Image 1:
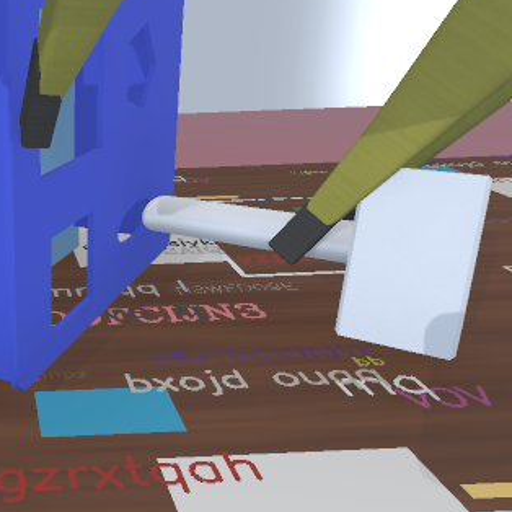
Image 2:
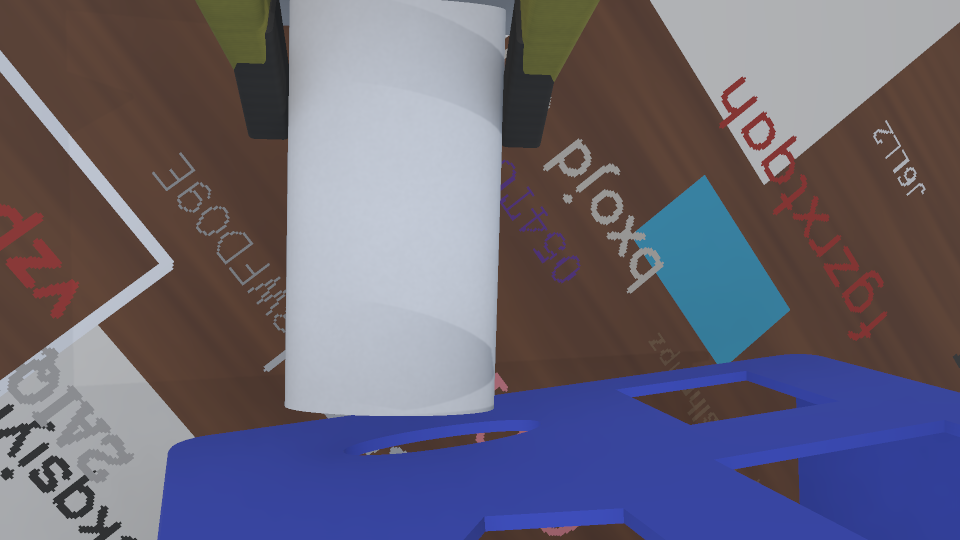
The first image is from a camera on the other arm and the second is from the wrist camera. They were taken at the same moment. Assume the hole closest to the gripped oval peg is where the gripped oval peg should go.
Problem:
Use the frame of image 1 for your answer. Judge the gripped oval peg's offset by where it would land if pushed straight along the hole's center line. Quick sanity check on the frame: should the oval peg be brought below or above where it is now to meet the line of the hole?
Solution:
Below

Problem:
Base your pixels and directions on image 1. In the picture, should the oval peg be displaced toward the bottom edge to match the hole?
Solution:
Yes

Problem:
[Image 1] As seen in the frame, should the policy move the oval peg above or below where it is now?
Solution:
Below

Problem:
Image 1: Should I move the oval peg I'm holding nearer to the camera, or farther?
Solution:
I should move it nearer.

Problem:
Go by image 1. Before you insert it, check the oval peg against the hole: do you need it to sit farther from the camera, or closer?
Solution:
Closer

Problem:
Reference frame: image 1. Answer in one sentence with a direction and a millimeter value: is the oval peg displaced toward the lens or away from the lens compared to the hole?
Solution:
It is displaced 7.9 mm away from the lens.

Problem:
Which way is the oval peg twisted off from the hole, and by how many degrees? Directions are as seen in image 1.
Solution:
Clockwise, 12°

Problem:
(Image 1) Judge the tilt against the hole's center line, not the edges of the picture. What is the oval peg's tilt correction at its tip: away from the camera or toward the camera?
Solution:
The tip needs 6° toward the camera.

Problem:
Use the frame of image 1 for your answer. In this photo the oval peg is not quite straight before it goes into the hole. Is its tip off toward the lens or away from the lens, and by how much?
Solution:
Away from the lens, 6°
